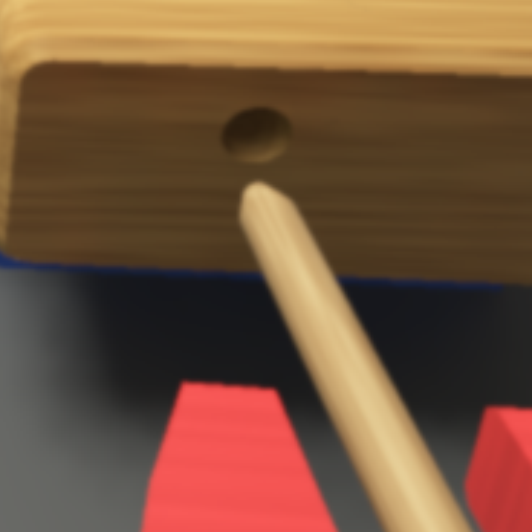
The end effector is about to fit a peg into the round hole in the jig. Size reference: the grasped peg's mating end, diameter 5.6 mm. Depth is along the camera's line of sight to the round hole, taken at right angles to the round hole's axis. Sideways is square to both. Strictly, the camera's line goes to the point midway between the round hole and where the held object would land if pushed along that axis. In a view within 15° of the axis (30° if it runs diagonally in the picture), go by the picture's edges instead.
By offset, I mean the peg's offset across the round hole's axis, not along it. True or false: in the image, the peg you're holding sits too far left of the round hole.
True
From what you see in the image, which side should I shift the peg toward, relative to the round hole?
The right
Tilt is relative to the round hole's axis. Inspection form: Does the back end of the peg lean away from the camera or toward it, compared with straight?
The back end leans 4° toward the camera.
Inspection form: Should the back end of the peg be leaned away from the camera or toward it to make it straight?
The back end should be leaned 4° away from the camera.
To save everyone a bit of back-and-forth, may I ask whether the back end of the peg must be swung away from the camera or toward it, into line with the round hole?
Away
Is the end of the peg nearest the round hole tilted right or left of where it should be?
left
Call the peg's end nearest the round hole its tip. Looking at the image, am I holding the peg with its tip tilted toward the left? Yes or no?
Yes
